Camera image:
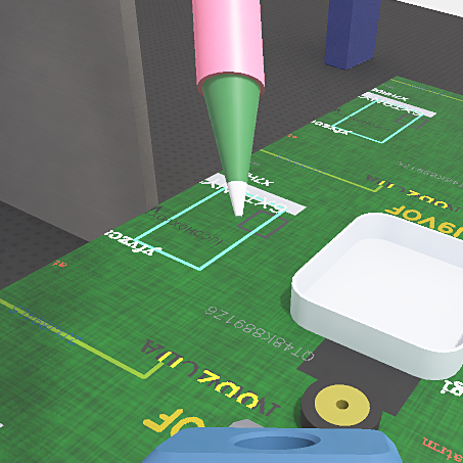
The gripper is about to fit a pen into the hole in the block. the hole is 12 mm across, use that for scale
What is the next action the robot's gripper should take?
Swing the pen's rear end 3° to the right and 6° nearer to the camera, pivoting on its leading end. Shift the pen 5.4 mm to the right and 5.2 mm nearer to the camera. Then guide it straight in.
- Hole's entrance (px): (275, 439)
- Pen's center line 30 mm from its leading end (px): (227, 19)
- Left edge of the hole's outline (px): (233, 440)
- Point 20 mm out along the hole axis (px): (275, 303)
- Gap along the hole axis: 33.0 mm
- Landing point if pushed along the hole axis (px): (238, 433)
